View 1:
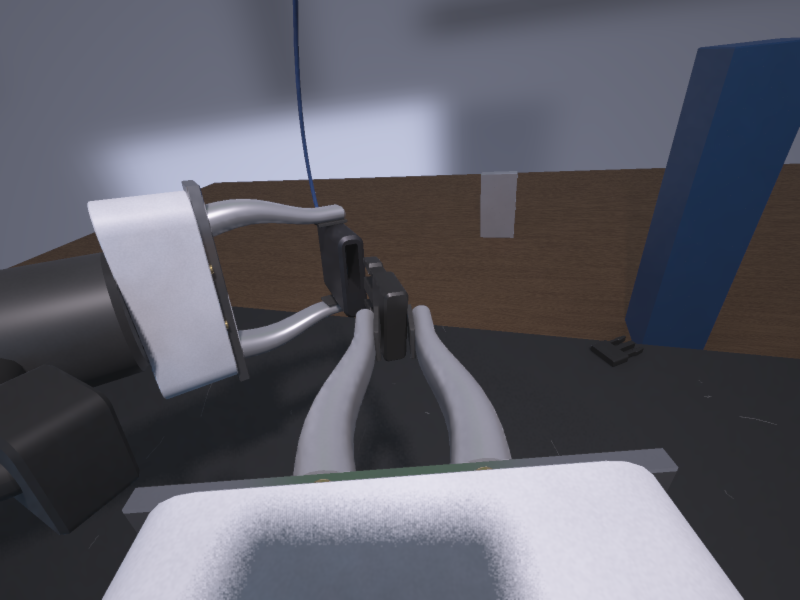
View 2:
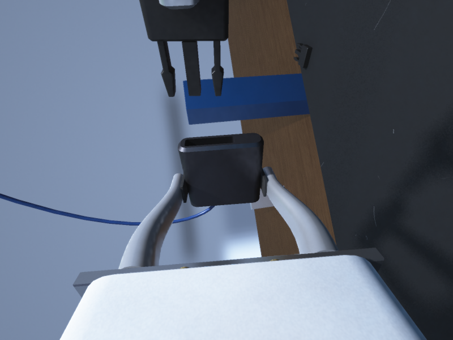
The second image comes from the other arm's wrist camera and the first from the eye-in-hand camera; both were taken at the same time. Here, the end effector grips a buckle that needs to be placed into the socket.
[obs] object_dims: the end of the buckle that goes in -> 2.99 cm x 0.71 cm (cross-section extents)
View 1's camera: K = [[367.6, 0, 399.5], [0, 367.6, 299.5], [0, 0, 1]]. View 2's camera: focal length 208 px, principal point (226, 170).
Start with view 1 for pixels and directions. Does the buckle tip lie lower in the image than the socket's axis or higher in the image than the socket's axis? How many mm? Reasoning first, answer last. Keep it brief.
Tip at (370, 280), socket at (353, 269)
Gap along the axis ≈ 29.9 mm
Pushed straight in, it lands at (352, 261)
Its miss has a component of 7.2 px toward the top of the picture
Scale that way ≈ 1.59 px/mm
Offset = 7.2 / 1.59 = 4.5 mm
So: higher, 4.5 mm

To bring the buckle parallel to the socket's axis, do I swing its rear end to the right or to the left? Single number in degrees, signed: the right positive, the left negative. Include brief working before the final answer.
Tip at (370, 280)
30 mm back along its center line: (385, 309)
If it were straight, that would be at (393, 305)
The difference has a component of 7.9 px to the left
At about 2.08 px/mm, that's 7.9 / 2.08 = 3.8 mm
Its rear end leans asin(3.8 / 30) = 7° that way, so its tip points to the right
So: 7

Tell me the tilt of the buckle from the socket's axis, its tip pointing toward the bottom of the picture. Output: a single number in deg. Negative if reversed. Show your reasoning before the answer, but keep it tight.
Tip at (370, 280)
30 mm back along its center line: (385, 309)
If it were straight, that would be at (393, 305)
The difference has a component of 2.8 px toward the bottom of the picture
At about 1.95 px/mm, that's 2.8 / 1.95 = 1.4 mm
Its rear end leans asin(1.4 / 30) = 3° that way, so its tip points toward the top of the picture
So: -3

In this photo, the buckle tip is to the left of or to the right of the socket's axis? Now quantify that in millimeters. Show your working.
Tip at (370, 280), socket at (353, 269)
Gap along the axis ≈ 29.9 mm
Pushed straight in, it lands at (352, 261)
Its miss has a component of 0.4 px to the left
Scale that way ≈ 1.65 px/mm
Offset = 0.4 / 1.65 = 0.2 mm
So: left, 0.2 mm

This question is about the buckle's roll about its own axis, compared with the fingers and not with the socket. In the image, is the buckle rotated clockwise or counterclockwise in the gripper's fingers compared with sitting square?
clockwise

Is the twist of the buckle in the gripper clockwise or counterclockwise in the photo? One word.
clockwise

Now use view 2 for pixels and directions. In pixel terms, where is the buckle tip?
(195, 93)

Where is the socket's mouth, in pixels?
(209, 141)

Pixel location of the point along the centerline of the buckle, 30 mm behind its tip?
(187, 24)

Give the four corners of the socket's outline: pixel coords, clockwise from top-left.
(185, 139), (233, 136), (234, 142), (184, 146)

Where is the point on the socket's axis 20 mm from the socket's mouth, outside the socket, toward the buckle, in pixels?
(206, 110)

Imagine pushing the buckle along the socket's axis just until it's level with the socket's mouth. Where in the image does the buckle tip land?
(202, 141)
